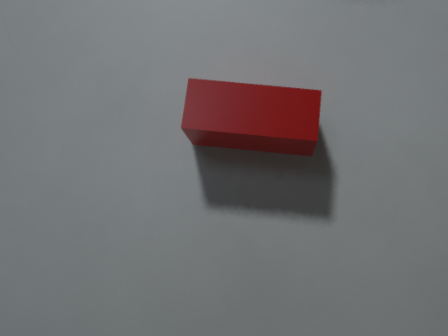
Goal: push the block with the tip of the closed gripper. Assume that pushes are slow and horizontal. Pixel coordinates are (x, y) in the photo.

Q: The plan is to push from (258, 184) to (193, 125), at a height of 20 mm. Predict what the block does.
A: It slides, and turns clockwise by about 25° (seen from above).
